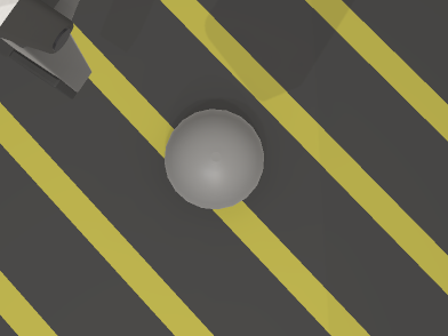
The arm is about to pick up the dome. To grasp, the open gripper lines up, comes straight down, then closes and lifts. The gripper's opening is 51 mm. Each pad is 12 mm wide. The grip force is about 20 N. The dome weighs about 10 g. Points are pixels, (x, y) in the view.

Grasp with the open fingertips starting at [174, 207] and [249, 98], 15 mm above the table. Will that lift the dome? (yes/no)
no
